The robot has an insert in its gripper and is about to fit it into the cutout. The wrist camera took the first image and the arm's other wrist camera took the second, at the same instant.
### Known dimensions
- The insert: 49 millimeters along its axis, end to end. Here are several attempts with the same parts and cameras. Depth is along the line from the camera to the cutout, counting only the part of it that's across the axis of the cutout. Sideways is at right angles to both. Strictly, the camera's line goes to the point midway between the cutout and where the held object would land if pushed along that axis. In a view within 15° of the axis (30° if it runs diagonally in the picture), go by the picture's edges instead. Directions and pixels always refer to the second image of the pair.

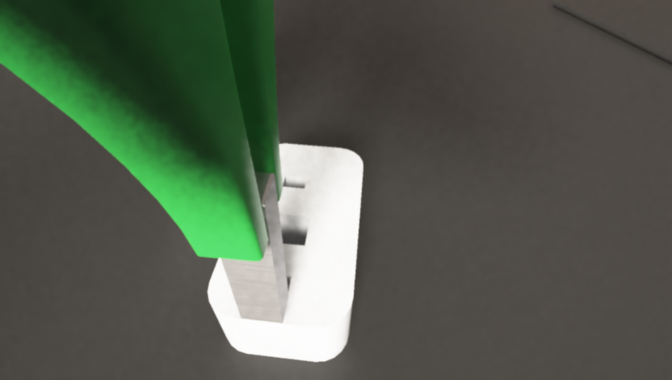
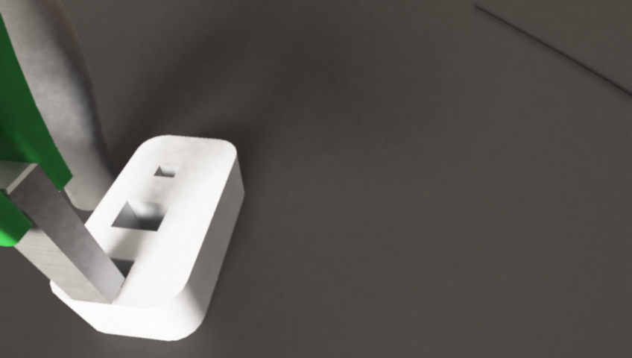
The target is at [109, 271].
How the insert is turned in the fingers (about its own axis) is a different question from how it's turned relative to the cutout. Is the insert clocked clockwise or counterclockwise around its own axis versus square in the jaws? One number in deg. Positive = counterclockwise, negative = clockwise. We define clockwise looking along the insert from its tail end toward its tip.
0

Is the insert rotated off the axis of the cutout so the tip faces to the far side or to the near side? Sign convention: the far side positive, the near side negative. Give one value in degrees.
+1
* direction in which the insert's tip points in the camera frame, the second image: [-0.03, 0.68, 0.73]
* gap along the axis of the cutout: 0.7 mm

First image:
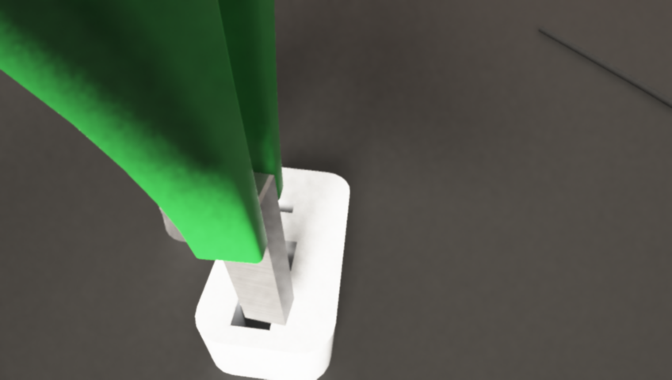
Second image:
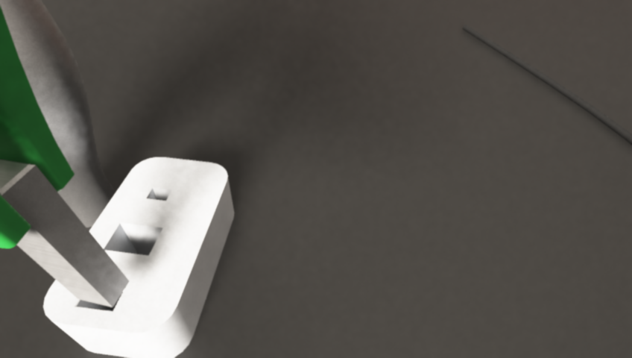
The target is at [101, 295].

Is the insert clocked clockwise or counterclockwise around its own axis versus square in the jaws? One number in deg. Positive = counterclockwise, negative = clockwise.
-6
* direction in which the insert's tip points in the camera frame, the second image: [0.00, 0.69, 0.72]
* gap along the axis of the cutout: 10.1 mm

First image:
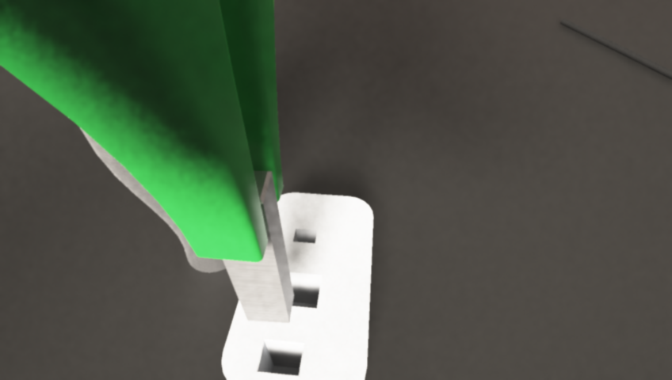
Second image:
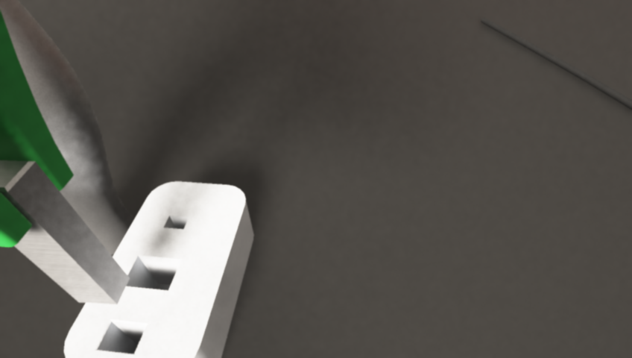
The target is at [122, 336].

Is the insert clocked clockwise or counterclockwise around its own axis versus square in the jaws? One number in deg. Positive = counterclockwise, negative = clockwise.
+2

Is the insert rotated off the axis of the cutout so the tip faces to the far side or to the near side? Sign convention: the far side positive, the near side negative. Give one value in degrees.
0
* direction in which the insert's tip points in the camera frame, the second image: [0.01, 0.69, 0.72]
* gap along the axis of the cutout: 14.7 mm

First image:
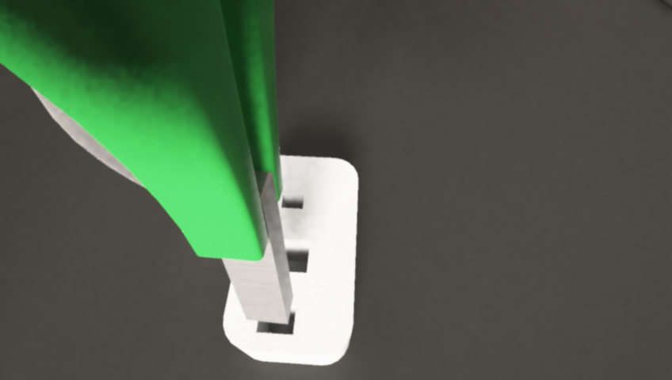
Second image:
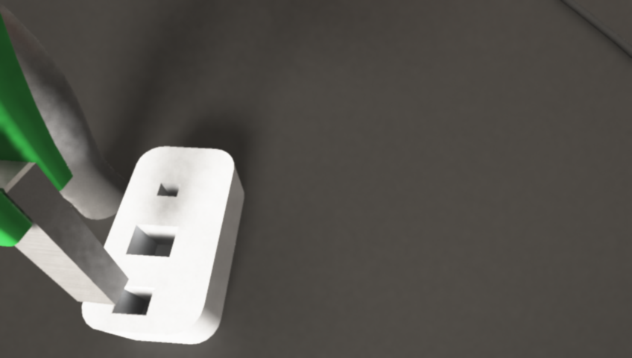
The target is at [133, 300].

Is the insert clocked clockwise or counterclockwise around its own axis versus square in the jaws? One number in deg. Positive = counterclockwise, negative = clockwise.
0

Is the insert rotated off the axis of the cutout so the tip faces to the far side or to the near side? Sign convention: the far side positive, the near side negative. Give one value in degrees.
-5
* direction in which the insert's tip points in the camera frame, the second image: [0.00, 0.69, 0.72]
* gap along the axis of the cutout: 20.0 mm

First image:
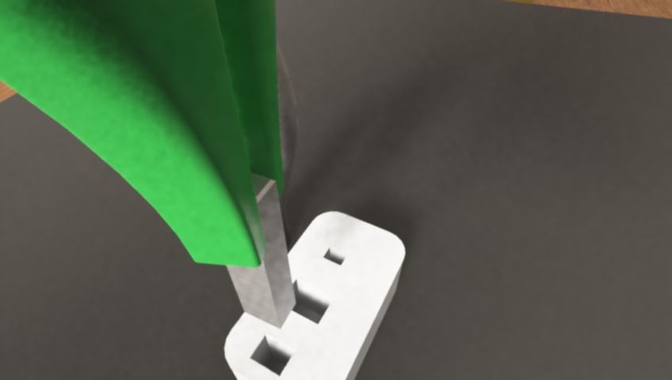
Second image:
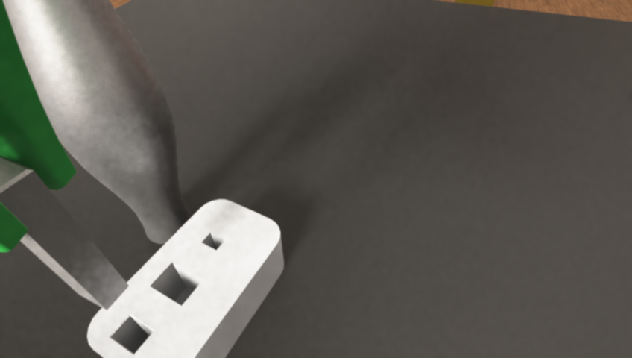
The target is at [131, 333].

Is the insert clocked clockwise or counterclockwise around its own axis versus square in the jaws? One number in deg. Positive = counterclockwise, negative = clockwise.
-19

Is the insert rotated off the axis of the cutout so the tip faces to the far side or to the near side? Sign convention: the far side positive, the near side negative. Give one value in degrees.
0
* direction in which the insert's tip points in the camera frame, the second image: [0.00, 0.69, 0.72]
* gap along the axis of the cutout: 29.9 mm

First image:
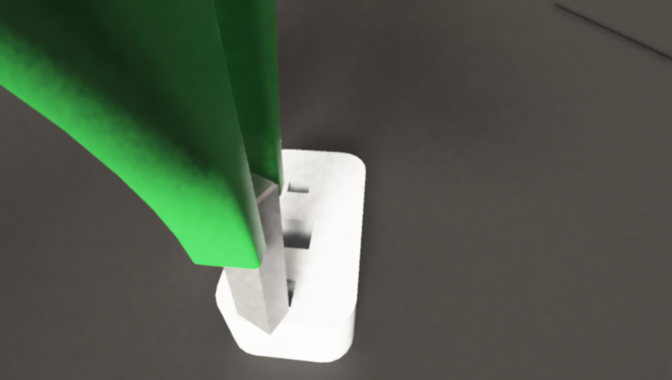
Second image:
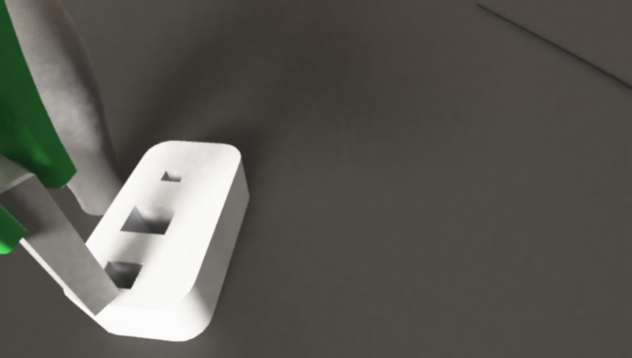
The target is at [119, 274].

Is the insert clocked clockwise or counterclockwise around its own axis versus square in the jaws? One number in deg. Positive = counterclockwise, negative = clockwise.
-25
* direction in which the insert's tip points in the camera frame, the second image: [-0.04, 0.71, 0.70]
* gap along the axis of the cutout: 4.4 mm
